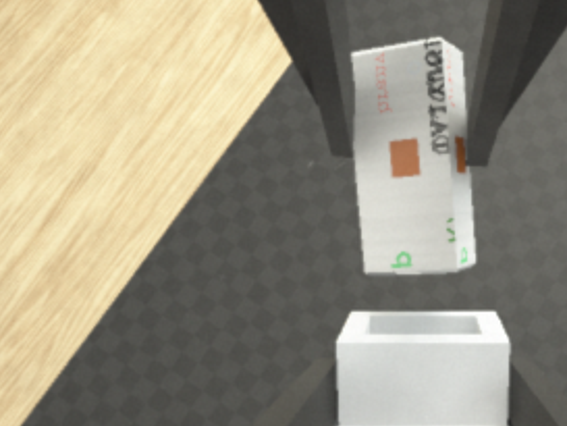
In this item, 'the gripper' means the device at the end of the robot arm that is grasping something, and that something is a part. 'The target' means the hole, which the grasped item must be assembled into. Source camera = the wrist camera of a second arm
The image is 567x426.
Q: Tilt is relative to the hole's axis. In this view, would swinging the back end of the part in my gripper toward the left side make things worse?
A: Yes
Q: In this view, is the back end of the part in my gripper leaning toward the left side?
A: Yes
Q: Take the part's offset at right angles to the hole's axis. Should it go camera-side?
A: Yes.
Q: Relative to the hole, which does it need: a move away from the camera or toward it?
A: toward
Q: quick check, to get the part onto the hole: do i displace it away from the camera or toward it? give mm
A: toward the camera, 11 mm
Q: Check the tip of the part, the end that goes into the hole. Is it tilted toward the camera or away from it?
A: Toward the camera
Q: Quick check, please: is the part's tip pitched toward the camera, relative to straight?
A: Yes
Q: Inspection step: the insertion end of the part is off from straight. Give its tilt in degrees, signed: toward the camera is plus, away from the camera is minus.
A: 4°
